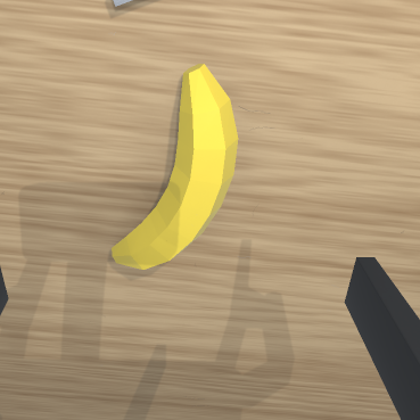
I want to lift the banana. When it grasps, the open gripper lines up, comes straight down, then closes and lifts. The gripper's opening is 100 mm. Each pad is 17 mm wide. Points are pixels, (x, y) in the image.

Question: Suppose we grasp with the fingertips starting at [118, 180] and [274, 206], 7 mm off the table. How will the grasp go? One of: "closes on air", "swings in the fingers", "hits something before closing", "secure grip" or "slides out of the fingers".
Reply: secure grip
